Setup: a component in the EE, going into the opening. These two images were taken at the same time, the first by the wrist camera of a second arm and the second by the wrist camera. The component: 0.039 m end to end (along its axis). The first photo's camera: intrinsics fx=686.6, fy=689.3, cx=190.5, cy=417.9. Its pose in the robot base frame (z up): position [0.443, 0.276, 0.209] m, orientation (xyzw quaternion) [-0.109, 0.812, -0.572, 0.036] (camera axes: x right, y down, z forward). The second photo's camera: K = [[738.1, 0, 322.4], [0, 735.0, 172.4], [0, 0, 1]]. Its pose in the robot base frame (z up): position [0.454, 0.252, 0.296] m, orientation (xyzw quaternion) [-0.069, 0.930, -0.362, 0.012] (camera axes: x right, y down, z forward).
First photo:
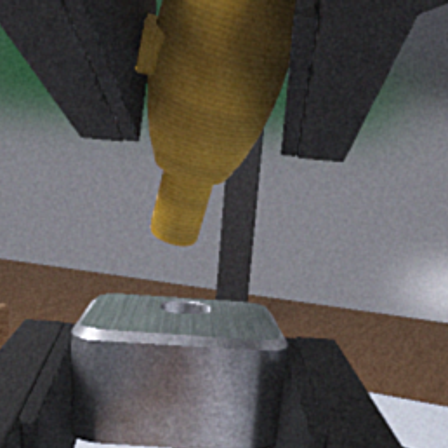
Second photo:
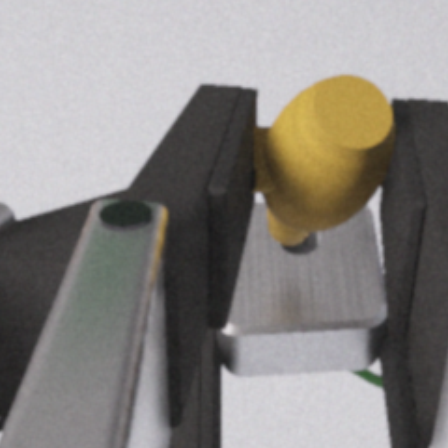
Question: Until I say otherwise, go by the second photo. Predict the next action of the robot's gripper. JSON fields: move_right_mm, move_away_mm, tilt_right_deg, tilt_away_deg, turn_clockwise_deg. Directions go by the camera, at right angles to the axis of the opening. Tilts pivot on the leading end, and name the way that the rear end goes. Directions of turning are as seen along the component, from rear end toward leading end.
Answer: {"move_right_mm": 2.0, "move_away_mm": 6.6, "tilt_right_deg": -12, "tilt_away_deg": 18, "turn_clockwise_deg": 3}
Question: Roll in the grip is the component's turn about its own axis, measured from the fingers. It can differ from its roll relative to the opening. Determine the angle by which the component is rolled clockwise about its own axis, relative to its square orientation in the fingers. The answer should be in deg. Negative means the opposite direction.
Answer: -8.6
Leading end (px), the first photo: [173, 231]
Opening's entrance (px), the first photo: [185, 307]
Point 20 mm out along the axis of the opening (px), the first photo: [193, 174]
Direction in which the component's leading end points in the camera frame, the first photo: [-0.26, 0.75, 0.61]
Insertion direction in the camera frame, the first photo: [-0.07, 0.94, 0.34]
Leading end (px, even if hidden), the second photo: [287, 219]
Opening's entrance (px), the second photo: [299, 232]
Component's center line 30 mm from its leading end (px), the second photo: [334, 141]
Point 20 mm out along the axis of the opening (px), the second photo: [299, 158]
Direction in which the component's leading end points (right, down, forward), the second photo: [-0.25, 0.40, 0.88]
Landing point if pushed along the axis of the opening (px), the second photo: [288, 261]
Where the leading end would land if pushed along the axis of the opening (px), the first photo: [169, 314]
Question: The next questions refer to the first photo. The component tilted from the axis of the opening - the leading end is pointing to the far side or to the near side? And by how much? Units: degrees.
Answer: Far side, 18.9 deg
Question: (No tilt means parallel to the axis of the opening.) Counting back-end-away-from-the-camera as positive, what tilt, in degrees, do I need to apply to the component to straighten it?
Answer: 18.9 degrees
